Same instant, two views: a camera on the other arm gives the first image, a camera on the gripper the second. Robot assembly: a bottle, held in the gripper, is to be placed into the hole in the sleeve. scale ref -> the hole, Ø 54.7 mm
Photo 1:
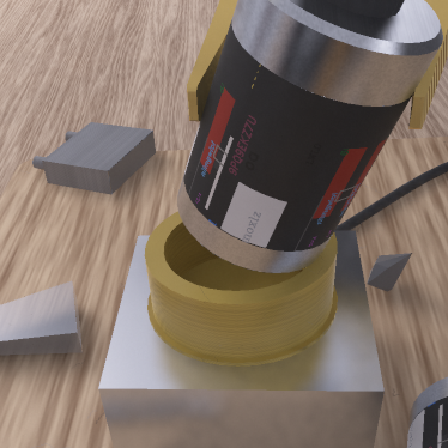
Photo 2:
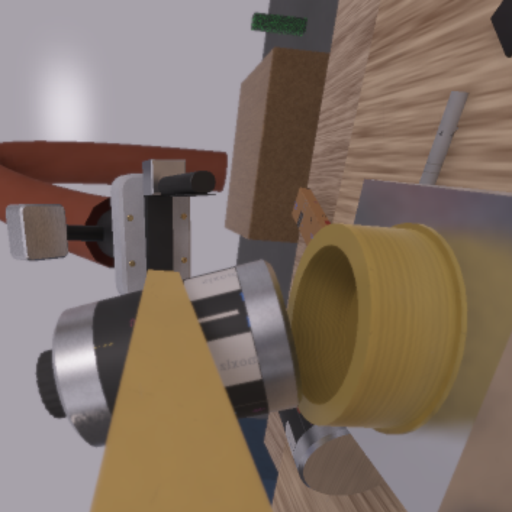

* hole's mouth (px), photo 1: [239, 244]
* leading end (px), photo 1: [250, 221]
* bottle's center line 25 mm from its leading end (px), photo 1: [276, 160]
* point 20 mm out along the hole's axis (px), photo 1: [237, 194]
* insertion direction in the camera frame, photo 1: [0.10, 0.72, 0.69]
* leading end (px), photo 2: [283, 332]
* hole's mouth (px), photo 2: [318, 325]
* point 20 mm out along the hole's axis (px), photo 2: [262, 321]
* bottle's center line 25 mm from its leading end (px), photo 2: [214, 347]
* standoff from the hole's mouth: 10.9 mm
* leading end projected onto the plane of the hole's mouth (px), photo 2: [313, 333]
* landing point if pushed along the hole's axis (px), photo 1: [250, 247]
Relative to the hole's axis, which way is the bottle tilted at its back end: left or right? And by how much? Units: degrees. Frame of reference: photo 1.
right, 20°
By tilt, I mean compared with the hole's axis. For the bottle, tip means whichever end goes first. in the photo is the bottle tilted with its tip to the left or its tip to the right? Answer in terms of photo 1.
left
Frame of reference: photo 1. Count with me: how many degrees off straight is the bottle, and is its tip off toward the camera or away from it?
7 degrees, away from the camera.
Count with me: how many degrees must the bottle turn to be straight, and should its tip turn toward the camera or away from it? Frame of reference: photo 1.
7 degrees, toward the camera.
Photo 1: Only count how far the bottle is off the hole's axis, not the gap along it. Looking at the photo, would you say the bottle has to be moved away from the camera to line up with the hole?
Yes
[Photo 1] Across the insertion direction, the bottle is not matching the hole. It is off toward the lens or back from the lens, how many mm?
Toward the lens, 2.7 mm.
